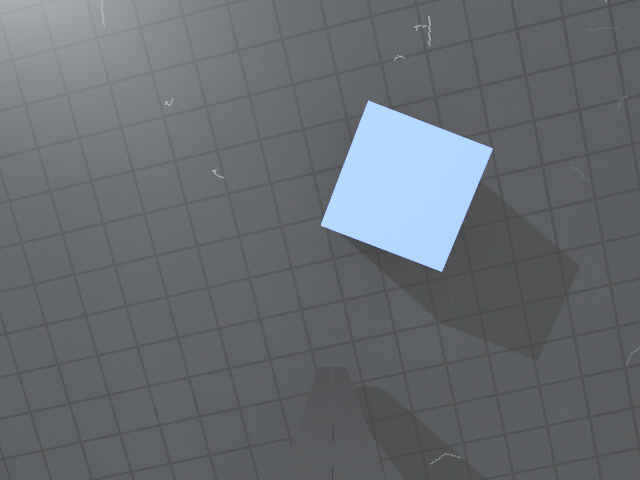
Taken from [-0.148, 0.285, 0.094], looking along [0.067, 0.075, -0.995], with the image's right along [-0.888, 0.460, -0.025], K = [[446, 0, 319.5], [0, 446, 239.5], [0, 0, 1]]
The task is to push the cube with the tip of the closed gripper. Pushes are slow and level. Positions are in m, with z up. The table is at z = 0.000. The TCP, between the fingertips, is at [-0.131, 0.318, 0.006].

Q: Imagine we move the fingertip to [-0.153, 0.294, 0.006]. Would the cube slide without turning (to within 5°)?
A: Yes.

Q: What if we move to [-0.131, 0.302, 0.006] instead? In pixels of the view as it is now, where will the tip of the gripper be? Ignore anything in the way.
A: [296, 307]

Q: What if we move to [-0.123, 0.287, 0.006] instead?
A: [225, 261]
